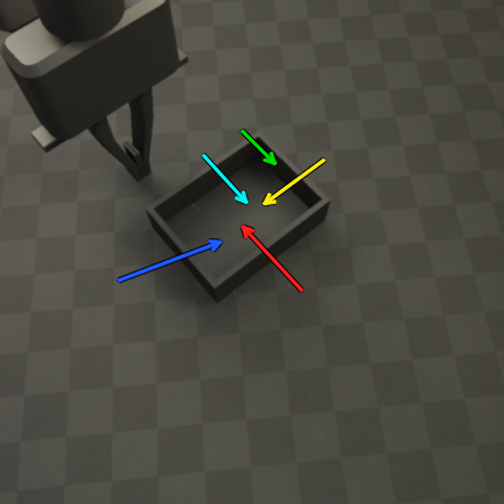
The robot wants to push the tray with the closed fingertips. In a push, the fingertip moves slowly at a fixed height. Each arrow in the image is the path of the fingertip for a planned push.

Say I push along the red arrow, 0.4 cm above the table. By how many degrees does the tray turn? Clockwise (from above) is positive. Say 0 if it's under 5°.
0
